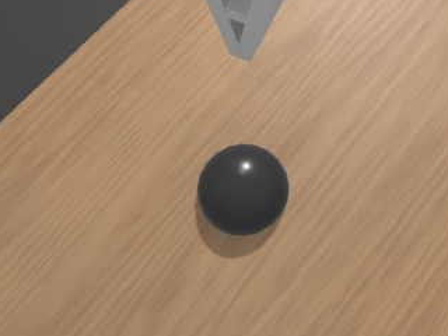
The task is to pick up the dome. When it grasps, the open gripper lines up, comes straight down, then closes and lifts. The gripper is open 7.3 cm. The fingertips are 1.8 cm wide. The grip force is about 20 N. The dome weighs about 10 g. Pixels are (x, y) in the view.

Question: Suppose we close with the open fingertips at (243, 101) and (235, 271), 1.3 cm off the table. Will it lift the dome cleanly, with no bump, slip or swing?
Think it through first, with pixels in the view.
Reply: Way in: clear.
The fingers overlap it by 0.7 cm from their tips.
They meet a corner or a slope.
That's too steep for friction to hold.
Answer: No
